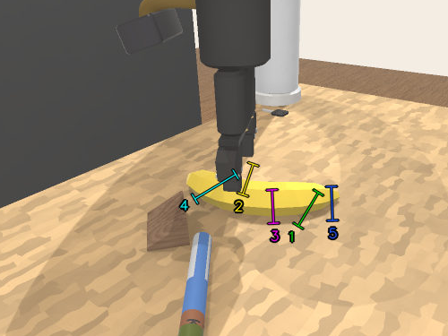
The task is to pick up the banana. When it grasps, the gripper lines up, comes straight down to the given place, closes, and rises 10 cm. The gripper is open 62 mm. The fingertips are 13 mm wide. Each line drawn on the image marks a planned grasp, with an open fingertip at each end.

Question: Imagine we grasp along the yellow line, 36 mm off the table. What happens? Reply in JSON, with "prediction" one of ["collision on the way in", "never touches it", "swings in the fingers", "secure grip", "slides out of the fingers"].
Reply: {"prediction": "never touches it"}
